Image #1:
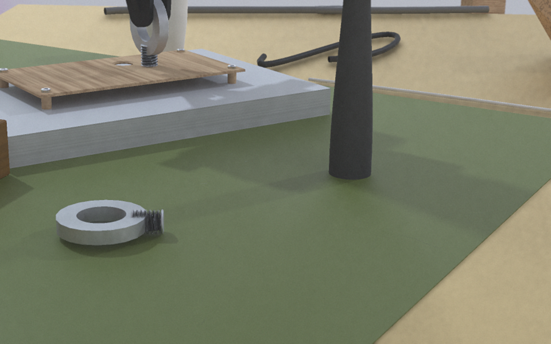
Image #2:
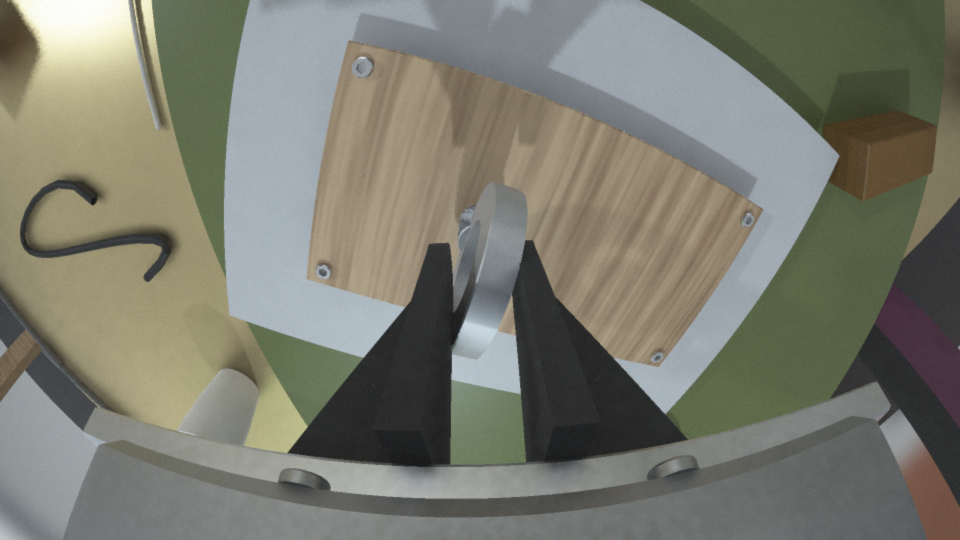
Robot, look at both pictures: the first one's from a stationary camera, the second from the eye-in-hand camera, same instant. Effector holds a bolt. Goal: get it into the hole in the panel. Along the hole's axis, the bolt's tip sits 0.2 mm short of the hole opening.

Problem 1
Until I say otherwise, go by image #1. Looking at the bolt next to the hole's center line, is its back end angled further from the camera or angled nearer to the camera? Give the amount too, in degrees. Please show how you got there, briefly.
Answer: If it were straight, the bolt would be seen about 78° from end-on
It's seen about 78° from end-on
Its back end leans 78 - 78 = 0°
Final answer: 0 degrees

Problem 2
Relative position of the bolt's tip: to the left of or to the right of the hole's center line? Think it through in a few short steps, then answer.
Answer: Tip at x=149, y=65, hole at x=123, y=63
Gap along the axis ≈ 0.2 mm
Pushed straight in, it lands at x=149, y=66
Its miss has a component of 25.8 px to the right
Scale that way ≈ 1.75 px/mm
Offset = 25.8 / 1.75 = 14.7 mm
Final answer: Right

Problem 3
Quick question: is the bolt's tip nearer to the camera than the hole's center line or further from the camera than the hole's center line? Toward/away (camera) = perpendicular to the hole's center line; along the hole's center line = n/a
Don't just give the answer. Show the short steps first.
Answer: Image #1: tip at x=149, y=65, hole at x=123, y=63
Image #2: tip at x=478, y=222, hole at x=492, y=276
Let g be the gap along the axis, d the offset away from image #1's camera, and s the offset to the right in image #1
s ≈ 14.7 mm
In image #1 it looks -1.6 mm out along the axis: 0.98 g + 0.2 d = -1.6
In image #2 it looks -2.4 mm across the axis (right is positive): -0.78 d - 0.62 s = -2.4
Solving: g = 0.1 mm, d = -8.6 mm
Final answer: Nearer
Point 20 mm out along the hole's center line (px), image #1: x=122, y=28
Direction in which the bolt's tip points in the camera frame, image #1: [-0.03, 0.95, 0.31]
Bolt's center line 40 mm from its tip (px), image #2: x=480, y=320
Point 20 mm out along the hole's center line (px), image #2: x=495, y=322
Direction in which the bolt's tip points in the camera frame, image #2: [-0.01, -0.51, 0.86]
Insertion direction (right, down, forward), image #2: [-0.01, -0.52, 0.85]
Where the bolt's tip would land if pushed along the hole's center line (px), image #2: x=478, y=221
